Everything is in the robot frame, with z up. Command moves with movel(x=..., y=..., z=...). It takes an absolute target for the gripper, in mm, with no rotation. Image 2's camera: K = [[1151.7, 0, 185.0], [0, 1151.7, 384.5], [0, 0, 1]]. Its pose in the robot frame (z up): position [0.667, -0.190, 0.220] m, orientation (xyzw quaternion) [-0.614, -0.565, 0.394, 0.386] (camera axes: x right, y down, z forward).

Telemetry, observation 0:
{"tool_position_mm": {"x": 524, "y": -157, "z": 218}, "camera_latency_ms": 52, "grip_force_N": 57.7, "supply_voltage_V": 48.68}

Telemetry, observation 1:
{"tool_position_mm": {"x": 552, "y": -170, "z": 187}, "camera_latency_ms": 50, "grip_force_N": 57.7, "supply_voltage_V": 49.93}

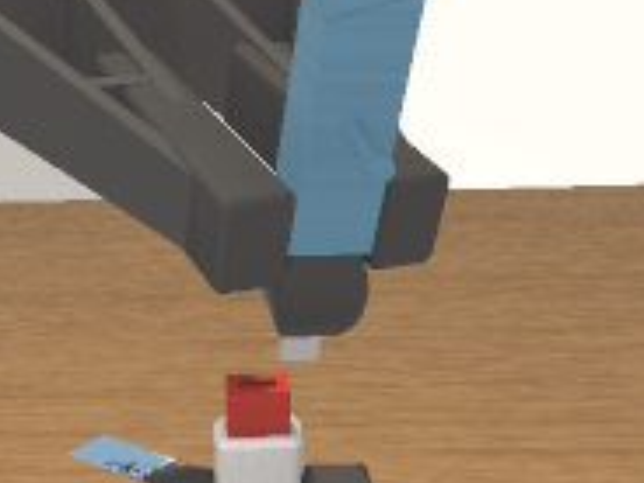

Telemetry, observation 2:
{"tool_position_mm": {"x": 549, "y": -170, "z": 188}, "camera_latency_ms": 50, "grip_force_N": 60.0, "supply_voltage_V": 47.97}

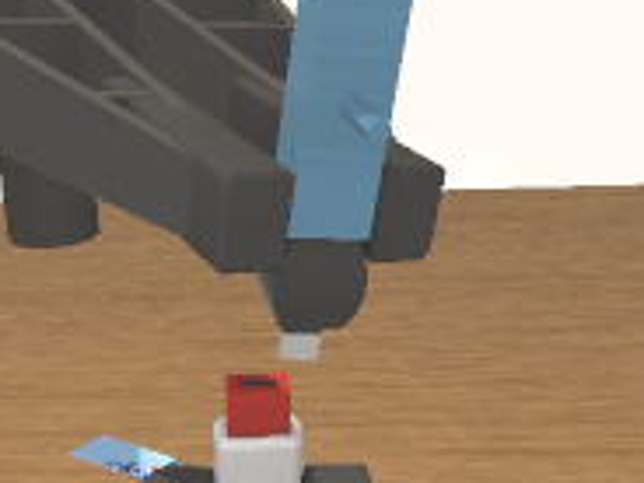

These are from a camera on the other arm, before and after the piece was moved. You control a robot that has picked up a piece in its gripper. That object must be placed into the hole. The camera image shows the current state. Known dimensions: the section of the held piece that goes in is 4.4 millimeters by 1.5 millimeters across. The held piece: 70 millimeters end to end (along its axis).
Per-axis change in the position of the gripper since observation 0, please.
{"x": 25, "y": -13, "z": -30}
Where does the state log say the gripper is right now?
{"x": 549, "y": -170, "z": 188}
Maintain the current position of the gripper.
movel(x=549, y=-170, z=188)
